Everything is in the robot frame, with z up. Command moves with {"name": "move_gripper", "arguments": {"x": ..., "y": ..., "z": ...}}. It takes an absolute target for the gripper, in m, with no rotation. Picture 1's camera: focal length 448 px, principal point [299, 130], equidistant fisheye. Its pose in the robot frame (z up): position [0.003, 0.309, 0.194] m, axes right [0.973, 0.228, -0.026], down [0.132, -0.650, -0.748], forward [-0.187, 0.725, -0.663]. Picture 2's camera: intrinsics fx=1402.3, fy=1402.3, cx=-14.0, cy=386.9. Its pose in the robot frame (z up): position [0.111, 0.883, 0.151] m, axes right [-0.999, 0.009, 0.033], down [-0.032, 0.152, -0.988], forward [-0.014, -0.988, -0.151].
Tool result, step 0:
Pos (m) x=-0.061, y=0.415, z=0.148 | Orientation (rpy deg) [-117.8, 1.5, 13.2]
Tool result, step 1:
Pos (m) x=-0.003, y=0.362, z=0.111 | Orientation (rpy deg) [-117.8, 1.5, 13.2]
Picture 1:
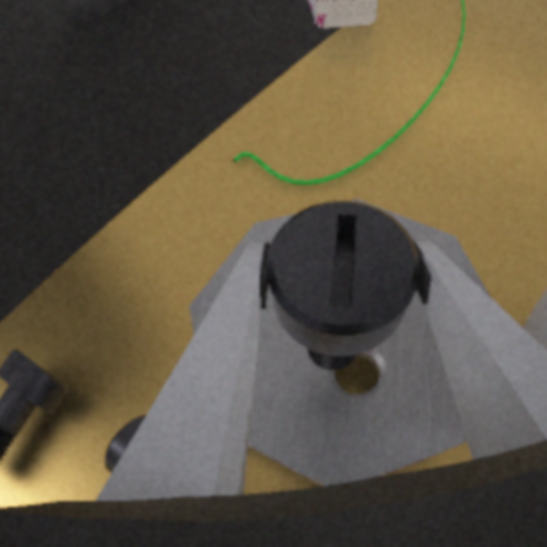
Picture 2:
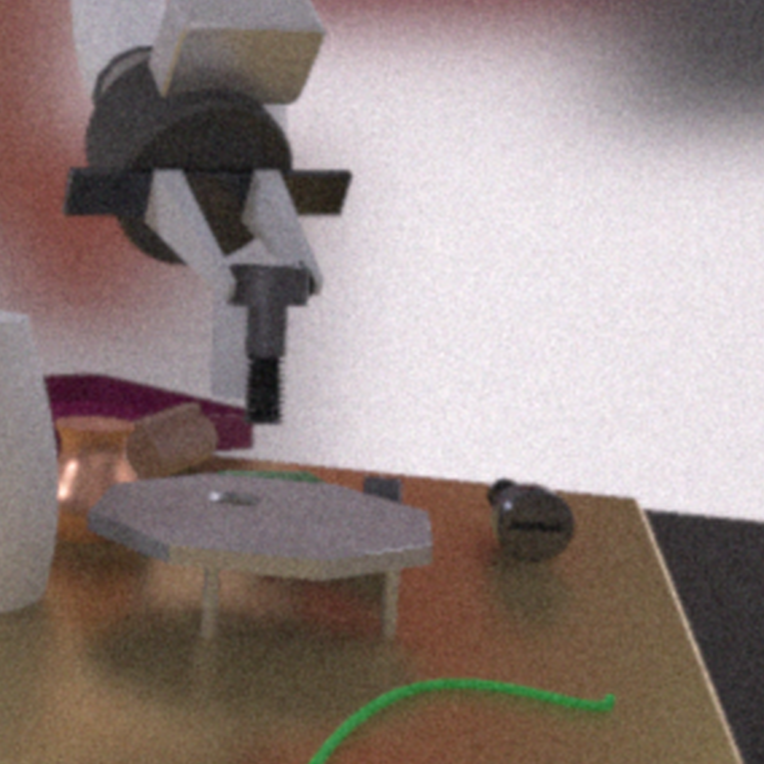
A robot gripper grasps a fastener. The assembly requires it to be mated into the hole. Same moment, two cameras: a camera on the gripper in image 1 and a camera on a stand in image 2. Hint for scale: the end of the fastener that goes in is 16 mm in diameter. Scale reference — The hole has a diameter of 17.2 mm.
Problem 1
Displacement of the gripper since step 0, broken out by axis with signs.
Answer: x=0.058, y=-0.053, z=-0.037
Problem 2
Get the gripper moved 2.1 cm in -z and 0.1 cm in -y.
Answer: {"name": "move_gripper", "arguments": {"x": -0.003, "y": 0.361, "z": 0.090}}
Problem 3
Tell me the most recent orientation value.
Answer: [-117.8, 1.5, 13.2]
